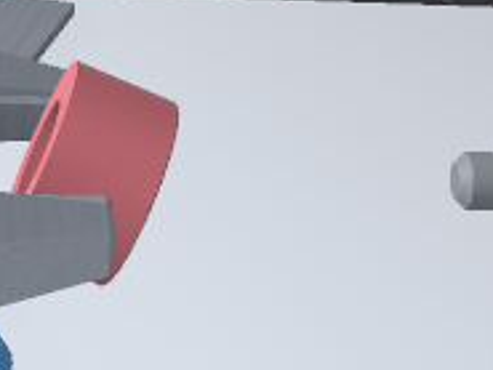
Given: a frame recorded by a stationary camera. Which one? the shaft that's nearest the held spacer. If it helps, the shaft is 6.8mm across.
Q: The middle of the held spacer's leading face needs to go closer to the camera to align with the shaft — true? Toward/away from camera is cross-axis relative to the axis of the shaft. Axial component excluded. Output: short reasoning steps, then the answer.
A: Leading end at [139, 194], shaft at [454, 180]
Gap along the axis ≈ 37.7 mm
Pushed straight on, it lands at [450, 199]
Its miss has a component of 4.0 px farther from the camera
Scale that way ≈ 2.25 px/mm
Offset = 4.0 / 2.25 = 1.8 mm
Answer: Yes

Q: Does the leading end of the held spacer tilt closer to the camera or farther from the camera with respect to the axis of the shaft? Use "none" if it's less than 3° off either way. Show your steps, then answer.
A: If it were straight, the held spacer would be seen about 84° from end-on
It's seen about 80° from end-on
Its tail end leans 84 - 80 = 4° closer to the camera, so its leading end points farther from the camera
Answer: Farther

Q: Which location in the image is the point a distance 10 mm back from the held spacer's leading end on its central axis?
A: [62, 161]

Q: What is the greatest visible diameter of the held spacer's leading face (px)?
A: 197

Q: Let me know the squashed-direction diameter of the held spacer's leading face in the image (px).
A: 33

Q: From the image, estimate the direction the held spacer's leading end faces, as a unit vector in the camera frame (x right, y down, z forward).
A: [0.91, 0.40, 0.07]
